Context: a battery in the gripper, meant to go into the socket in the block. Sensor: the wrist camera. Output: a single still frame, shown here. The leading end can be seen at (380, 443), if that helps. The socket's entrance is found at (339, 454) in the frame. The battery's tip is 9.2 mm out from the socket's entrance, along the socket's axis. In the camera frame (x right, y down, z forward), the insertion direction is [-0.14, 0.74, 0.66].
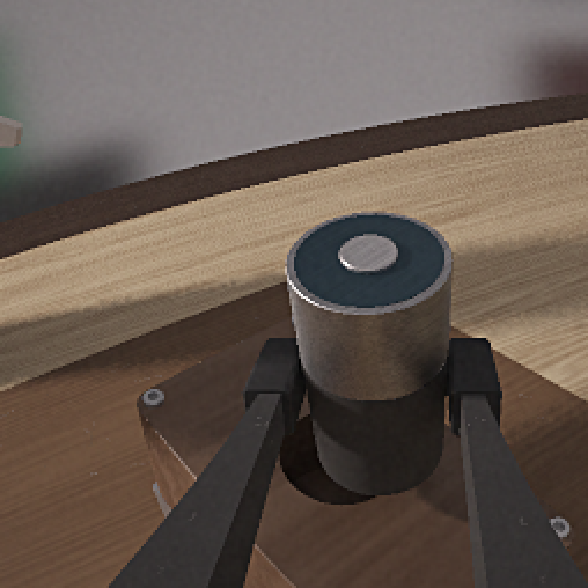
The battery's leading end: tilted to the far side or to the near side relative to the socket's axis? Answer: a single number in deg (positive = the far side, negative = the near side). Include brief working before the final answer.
If it were straight, the battery would be seen about 39° from end-on
It's seen about 36° from end-on
Its rear end leans 39 - 36 = 3° to the near side, so its leading end points to the far side
=> +3
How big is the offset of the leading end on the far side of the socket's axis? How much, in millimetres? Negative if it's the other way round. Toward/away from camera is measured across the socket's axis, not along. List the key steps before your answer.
Leading end at (380, 443), socket at (339, 454)
Gap along the axis ≈ 9.2 mm
Pushed straight in, it lands at (377, 464)
Its miss has a component of 5.4 px to the near side
Scale that way ≈ 2.89 px/mm
Offset = 5.4 / 2.89 = 1.9 mm
=> -1.9
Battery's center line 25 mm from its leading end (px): (376, 379)
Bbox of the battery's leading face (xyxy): [317, 396, 443, 496]
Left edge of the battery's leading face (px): (318, 440)
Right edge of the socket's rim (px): (400, 461)
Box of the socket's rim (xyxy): [279, 408, 399, 505]
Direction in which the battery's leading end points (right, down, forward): [0.00, 0.72, 0.69]
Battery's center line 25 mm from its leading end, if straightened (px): (390, 377)
